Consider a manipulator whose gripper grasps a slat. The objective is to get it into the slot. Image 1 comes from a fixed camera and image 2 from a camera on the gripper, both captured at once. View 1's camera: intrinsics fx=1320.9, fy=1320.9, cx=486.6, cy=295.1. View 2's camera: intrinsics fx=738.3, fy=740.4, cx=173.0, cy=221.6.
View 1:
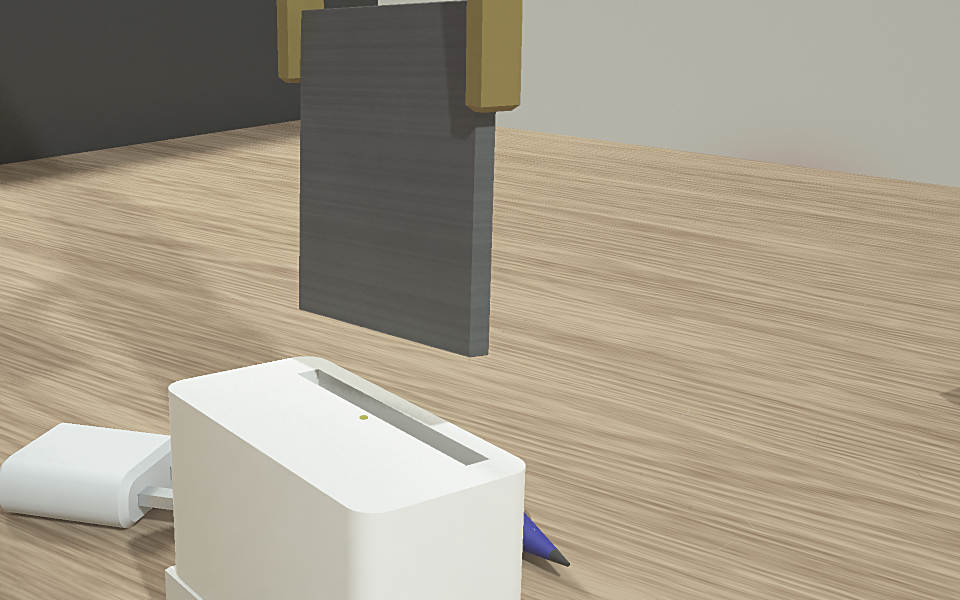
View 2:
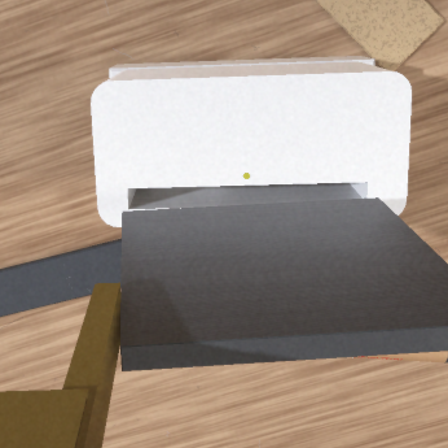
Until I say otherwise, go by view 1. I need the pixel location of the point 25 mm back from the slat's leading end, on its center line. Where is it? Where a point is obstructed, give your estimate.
(387,220)
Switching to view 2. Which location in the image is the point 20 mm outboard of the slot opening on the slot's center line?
(250,213)
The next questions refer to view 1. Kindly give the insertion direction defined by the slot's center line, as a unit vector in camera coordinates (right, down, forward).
[-0.03, 0.96, 0.27]
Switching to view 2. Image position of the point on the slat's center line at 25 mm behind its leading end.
(268,247)
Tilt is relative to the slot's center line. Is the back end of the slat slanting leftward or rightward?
It slants rightward.
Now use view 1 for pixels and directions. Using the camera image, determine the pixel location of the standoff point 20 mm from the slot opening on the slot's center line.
(386,329)
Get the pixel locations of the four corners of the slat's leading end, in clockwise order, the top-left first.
(298,309), (316,308), (488,355), (469,357)
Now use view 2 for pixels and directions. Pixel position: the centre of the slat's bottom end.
(251,213)
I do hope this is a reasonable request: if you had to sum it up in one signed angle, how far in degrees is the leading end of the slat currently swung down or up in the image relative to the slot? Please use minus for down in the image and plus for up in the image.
+4.4°
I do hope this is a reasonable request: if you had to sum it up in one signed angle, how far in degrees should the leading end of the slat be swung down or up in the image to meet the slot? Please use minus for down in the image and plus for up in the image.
-4.4°
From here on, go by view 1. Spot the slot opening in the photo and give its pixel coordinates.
(385,412)
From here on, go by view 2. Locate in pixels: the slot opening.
(246,195)
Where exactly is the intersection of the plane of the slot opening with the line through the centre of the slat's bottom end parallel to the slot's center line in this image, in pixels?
(247,195)
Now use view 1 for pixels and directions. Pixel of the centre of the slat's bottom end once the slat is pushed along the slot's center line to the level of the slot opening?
(385,412)
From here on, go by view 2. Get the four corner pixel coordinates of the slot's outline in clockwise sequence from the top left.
(127,188), (367,182), (367,203), (128,209)
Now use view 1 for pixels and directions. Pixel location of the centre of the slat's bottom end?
(385,330)
